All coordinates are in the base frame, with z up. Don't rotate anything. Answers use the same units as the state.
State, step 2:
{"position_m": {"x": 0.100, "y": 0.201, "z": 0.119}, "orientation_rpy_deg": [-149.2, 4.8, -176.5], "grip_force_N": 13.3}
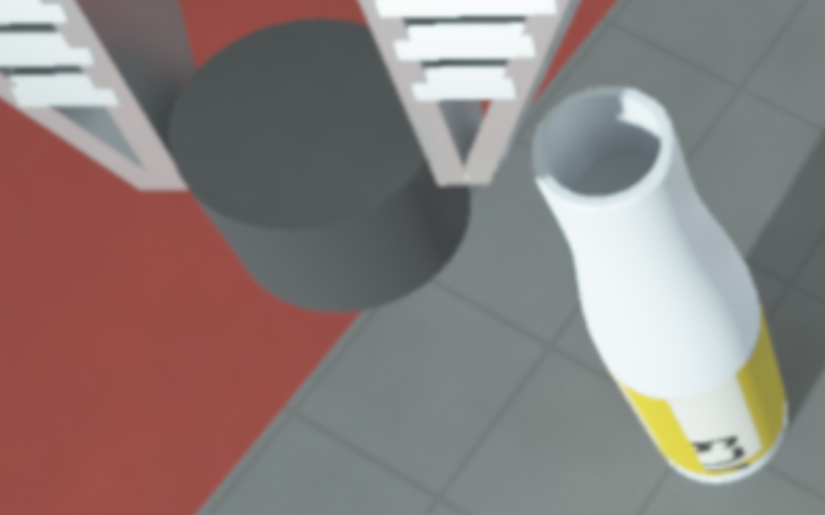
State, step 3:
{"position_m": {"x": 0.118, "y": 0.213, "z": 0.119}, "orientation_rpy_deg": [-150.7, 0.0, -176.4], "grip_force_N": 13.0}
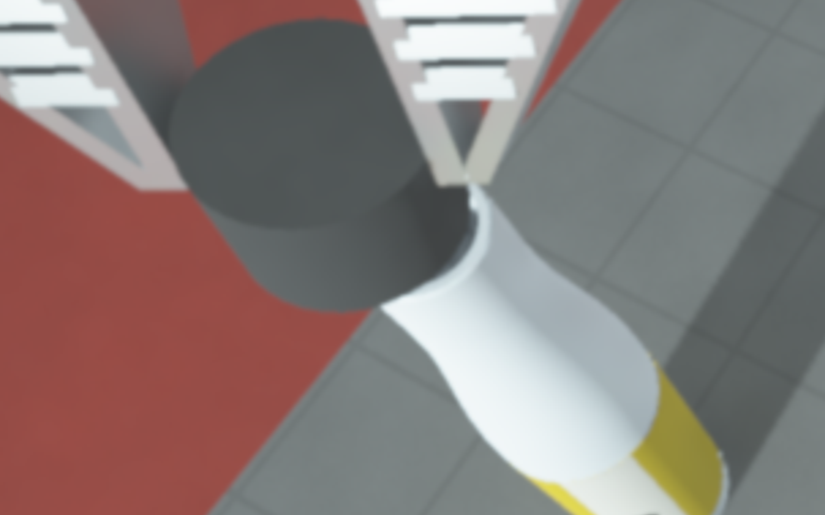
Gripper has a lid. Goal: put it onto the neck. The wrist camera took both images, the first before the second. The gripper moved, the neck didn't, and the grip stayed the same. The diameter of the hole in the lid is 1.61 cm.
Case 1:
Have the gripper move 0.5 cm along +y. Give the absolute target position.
{"x": 0.118, "y": 0.218, "z": 0.119}

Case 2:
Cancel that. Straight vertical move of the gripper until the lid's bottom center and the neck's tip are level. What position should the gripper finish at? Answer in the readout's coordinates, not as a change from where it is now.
{"x": 0.118, "y": 0.213, "z": 0.110}
